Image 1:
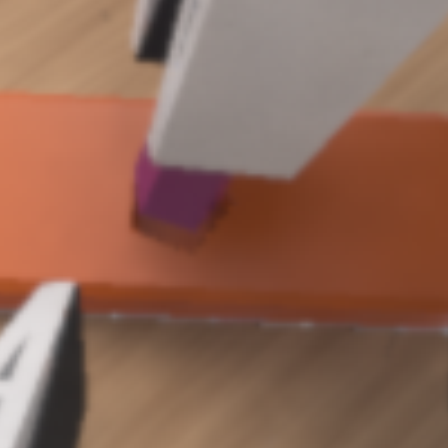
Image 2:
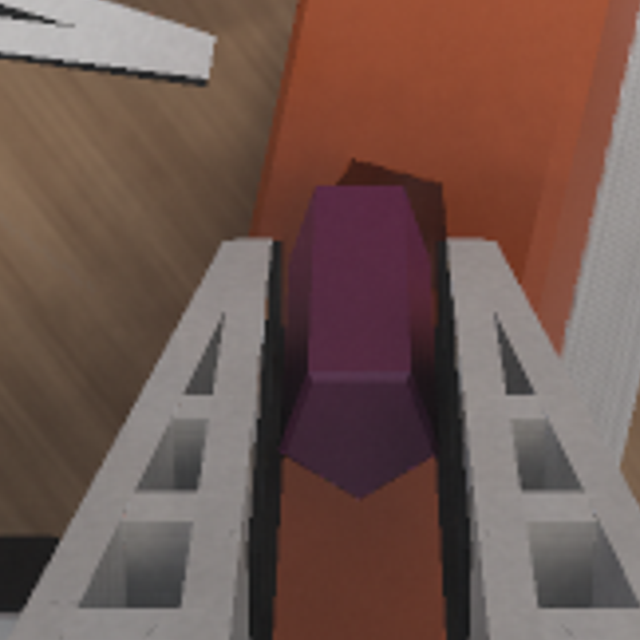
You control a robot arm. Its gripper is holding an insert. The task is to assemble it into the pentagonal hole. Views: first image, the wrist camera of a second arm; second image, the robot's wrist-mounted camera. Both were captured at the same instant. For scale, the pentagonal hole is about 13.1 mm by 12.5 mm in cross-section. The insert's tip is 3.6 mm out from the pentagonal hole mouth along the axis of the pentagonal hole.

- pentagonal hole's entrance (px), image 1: (178, 200)
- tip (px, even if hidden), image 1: (173, 197)
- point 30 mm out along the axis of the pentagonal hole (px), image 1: (164, 117)
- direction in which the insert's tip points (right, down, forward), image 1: [-0.35, 0.64, 0.68]
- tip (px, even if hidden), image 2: (359, 235)
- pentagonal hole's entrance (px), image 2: (381, 237)
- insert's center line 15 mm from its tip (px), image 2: (359, 335)
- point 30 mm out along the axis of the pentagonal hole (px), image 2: (223, 280)
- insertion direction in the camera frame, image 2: [0.37, -0.02, 0.93]
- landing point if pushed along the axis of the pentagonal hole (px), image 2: (375, 231)
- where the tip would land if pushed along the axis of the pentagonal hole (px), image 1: (174, 205)

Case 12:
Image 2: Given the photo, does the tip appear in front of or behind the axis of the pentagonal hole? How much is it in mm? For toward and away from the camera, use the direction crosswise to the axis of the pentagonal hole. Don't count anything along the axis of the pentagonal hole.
behind, 0.4 mm

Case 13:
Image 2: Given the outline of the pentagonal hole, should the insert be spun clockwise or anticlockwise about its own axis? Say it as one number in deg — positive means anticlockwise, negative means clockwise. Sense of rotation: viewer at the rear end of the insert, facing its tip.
-8

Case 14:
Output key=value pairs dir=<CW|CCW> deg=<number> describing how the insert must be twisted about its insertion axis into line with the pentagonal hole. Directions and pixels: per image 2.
dir=CW deg=8

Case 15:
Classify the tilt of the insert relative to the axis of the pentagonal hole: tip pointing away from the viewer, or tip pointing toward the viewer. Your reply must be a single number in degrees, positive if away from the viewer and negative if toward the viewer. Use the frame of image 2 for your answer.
14

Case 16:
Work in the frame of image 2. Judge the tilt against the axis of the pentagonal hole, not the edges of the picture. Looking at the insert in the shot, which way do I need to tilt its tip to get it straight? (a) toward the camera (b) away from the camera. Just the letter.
a

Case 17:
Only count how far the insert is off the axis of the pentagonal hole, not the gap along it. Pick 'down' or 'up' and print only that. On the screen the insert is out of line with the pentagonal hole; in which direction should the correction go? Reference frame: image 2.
down

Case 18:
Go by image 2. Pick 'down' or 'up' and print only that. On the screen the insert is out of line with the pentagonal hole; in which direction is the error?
up

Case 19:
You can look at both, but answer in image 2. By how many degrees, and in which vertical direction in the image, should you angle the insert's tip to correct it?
29° down

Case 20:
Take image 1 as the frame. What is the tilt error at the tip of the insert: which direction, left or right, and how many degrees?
Left, 24°
